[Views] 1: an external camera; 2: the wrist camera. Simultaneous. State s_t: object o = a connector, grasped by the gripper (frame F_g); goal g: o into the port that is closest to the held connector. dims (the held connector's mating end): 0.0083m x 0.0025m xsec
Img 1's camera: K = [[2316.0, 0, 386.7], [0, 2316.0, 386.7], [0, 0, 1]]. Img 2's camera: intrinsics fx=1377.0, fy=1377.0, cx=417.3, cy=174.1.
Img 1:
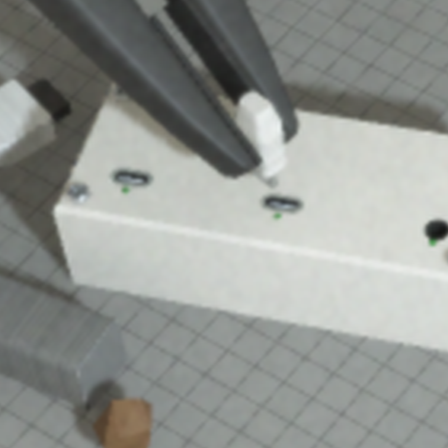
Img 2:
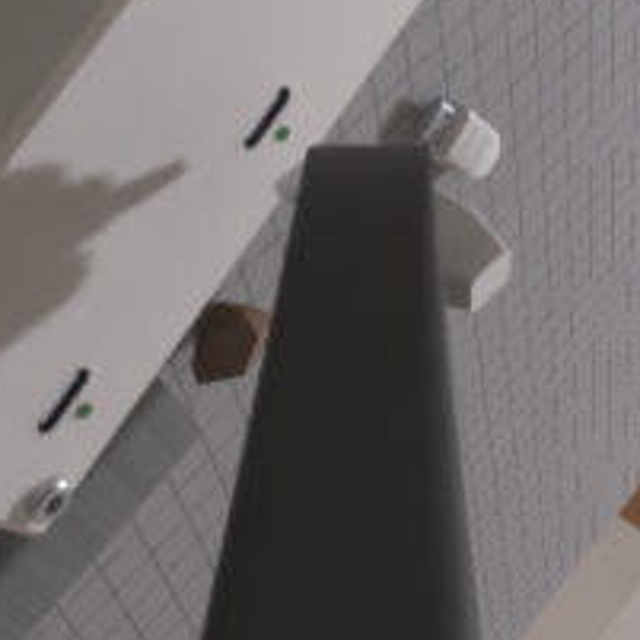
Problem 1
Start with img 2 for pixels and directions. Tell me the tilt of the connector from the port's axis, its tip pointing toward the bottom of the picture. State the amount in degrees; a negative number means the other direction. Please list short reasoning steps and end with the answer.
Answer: Tip at (297, 171)
20 mm back along its center line: (430, 246)
If it were straight, that would be at (428, 249)
The difference has a component of 3.5 px toward the top of the picture
At about 9.07 px/mm, that's 3.5 / 9.07 = 0.4 mm
Its back end leans asin(0.4 / 20) = 1° that way, so its tip points toward the bottom of the picture
=> 1
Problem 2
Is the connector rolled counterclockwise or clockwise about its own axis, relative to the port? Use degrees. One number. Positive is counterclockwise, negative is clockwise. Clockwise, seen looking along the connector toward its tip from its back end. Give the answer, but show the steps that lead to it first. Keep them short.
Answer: Across its tip, its midline runs from (273, 189) to (320, 152)
Matched to the port, that would run from (277, 199) to (316, 142)
So it's rolled about 29° clockwise
=> -29
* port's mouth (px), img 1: (282, 203)
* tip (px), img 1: (265, 179)
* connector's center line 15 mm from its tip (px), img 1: (260, 139)
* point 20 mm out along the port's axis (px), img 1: (274, 151)
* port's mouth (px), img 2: (267, 117)
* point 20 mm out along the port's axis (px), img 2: (392, 190)
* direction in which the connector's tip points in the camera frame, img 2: [-0.78, -0.42, 0.47]
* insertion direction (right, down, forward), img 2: [-0.77, -0.43, 0.48]
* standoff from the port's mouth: 8.2 mm
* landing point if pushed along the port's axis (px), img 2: (248, 141)
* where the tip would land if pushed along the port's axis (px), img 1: (268, 200)
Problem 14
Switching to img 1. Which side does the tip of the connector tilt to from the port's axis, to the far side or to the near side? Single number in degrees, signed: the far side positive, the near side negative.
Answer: 0
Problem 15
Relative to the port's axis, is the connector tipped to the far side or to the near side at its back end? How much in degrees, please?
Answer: 0 degrees
